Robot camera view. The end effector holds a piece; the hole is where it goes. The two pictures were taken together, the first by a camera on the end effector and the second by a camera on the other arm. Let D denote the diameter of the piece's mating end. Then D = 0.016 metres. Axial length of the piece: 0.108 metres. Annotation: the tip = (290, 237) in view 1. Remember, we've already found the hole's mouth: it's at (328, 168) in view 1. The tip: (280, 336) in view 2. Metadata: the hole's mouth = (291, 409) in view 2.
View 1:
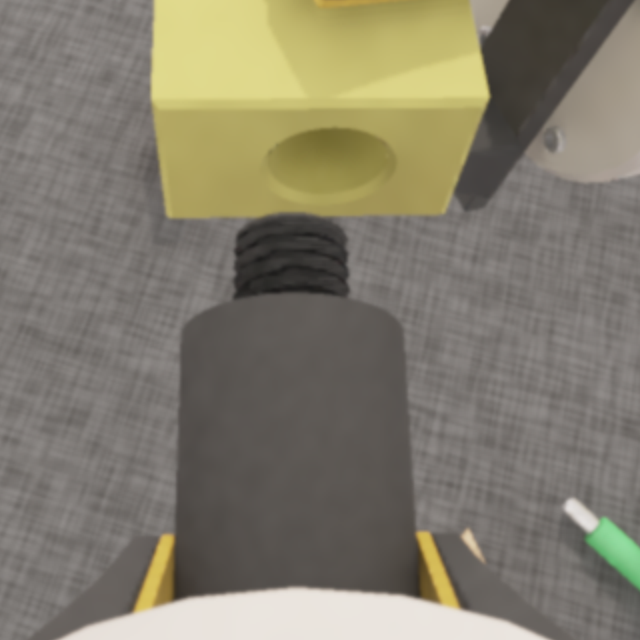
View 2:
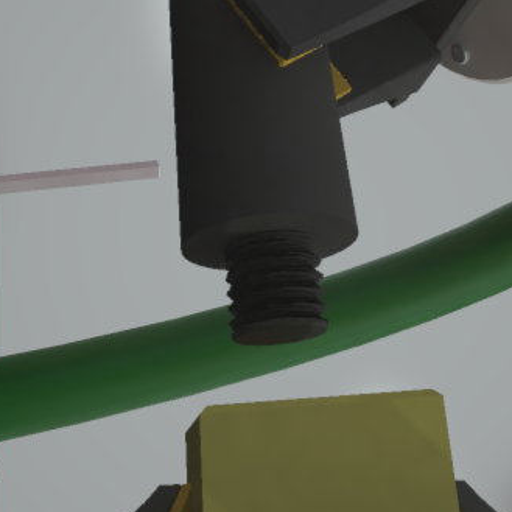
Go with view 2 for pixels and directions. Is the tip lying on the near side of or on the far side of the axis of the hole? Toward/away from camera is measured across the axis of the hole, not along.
Far side
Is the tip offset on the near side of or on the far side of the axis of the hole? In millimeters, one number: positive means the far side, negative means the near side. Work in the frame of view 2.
6.0
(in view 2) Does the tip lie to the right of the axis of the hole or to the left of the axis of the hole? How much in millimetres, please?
0.8 mm left
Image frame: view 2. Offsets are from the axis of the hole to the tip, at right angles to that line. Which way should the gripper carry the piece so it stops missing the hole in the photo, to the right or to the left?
It should carry it to the right.
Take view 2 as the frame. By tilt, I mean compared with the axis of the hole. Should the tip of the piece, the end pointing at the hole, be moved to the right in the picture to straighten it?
No
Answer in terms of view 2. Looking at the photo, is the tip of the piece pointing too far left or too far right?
It's pointing too far right.
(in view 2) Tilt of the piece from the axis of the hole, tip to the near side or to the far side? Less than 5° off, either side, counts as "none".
none
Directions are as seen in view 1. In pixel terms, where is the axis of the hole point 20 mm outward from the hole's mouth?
(338, 291)
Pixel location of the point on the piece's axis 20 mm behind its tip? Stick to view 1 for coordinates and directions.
(292, 374)
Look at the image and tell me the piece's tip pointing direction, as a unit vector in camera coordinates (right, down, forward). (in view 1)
[-0.01, -0.88, 0.47]
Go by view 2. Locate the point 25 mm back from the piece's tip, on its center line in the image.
(264, 189)
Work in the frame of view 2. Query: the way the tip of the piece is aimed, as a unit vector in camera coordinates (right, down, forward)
[0.12, 0.94, -0.33]
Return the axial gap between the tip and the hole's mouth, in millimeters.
11.7
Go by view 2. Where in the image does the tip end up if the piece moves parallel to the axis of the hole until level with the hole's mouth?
(286, 412)
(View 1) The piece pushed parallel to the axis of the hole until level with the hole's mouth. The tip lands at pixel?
(287, 168)
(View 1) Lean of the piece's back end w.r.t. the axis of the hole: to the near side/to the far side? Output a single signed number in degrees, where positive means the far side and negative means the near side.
1
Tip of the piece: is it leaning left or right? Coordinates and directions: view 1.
Right.
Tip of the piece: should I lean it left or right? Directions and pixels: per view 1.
Left.
